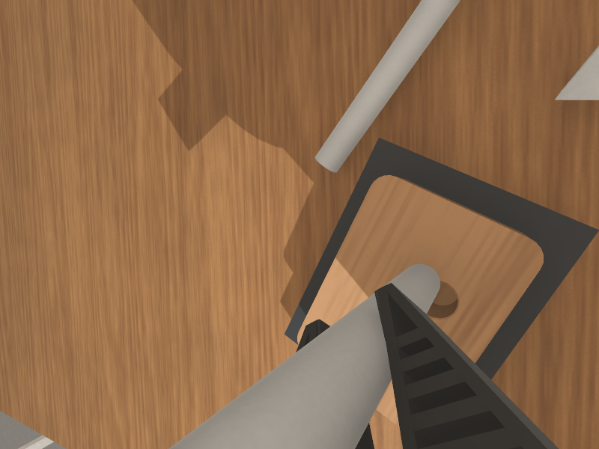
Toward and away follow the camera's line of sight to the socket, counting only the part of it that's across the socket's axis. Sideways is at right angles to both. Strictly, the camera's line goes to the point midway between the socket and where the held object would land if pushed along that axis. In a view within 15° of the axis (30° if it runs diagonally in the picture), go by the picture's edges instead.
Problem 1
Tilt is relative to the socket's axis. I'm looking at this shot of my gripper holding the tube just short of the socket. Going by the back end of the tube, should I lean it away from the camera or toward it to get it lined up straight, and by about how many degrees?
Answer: Away from the camera, 2°
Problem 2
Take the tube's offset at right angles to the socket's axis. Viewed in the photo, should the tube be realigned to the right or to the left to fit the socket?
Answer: Right
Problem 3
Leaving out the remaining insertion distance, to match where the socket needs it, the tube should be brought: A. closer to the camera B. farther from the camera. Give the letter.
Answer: B
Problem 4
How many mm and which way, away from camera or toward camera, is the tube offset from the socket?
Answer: 4 mm toward the camera.
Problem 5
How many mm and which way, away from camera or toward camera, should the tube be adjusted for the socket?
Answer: 4 mm away from the camera.
